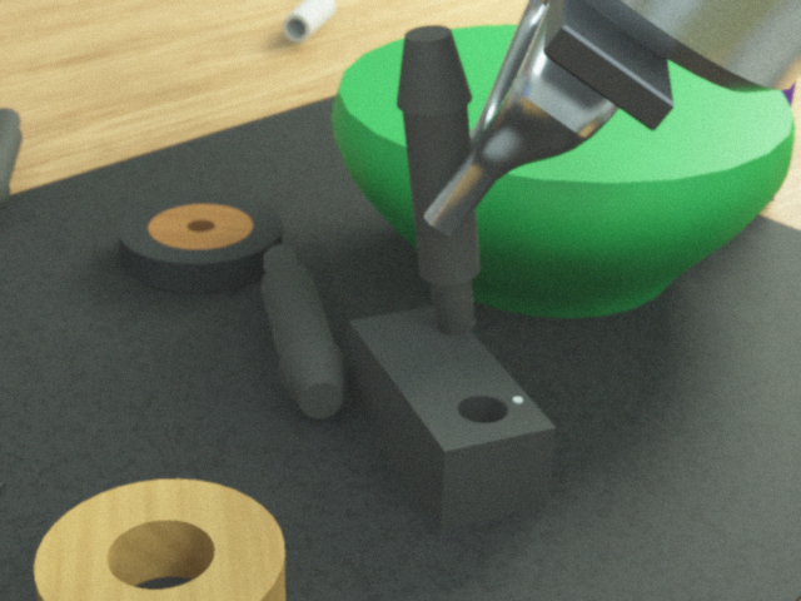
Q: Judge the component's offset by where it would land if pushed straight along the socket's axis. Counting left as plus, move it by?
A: -7.2 mm
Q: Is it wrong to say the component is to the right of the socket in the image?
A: Yes
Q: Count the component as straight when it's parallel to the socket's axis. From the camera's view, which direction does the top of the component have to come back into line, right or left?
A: Right
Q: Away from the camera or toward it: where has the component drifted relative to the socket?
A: Away from it
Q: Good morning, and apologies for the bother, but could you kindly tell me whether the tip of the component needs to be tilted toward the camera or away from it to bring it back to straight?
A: Toward
